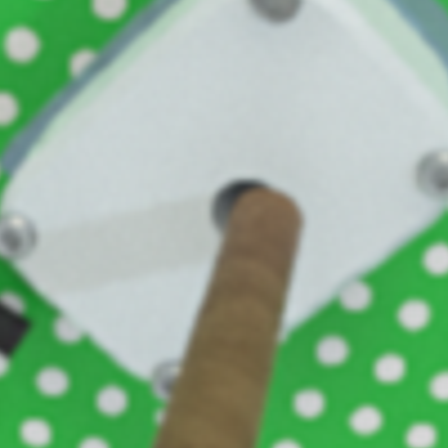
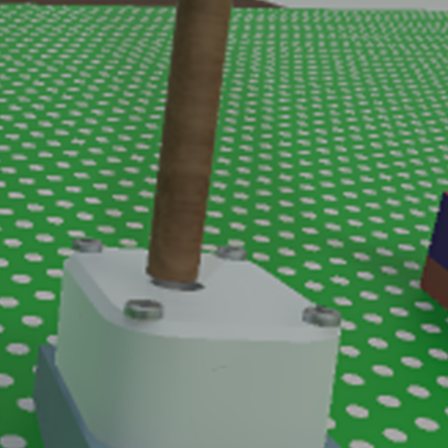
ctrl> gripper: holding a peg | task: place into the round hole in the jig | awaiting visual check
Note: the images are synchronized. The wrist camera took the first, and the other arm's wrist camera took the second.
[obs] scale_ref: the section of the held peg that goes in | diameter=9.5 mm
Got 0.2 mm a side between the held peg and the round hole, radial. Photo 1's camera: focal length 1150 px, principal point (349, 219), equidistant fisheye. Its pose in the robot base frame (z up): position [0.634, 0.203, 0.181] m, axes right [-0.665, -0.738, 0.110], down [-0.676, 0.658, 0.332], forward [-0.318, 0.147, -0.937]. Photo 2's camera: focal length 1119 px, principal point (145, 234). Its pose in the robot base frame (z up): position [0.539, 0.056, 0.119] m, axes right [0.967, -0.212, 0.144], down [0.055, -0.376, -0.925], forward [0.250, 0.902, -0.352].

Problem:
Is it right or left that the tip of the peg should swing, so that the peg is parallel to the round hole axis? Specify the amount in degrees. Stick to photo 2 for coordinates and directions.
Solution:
0°
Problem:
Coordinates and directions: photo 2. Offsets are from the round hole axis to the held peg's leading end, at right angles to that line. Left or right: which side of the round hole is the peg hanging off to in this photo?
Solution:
left
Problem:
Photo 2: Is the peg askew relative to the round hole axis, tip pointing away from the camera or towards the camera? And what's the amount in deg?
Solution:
Towards, 2°
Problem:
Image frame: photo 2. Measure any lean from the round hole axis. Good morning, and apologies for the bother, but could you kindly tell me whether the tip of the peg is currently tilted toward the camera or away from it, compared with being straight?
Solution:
Toward
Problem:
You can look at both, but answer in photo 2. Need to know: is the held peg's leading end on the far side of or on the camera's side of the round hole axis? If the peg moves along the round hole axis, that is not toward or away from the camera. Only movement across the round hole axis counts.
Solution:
Camera's side
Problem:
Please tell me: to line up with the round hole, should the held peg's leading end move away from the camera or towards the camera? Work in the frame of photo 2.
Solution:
Away
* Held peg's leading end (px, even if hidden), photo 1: (267, 219)
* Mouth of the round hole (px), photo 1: (248, 213)
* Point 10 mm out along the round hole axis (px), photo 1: (239, 250)
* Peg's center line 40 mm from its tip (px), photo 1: (216, 405)
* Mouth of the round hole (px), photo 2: (177, 284)
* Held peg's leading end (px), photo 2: (171, 277)
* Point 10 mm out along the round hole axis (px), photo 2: (183, 230)
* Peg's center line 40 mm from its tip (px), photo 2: (198, 52)
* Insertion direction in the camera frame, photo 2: [-0.10, 0.98, 0.18]
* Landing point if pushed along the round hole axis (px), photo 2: (170, 286)
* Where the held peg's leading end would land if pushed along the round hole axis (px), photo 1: (268, 214)
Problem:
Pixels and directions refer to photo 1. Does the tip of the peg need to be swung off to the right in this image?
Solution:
No.
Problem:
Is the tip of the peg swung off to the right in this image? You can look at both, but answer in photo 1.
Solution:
Yes.
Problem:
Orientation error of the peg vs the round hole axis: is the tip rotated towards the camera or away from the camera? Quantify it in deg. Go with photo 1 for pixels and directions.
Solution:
Towards, 1°
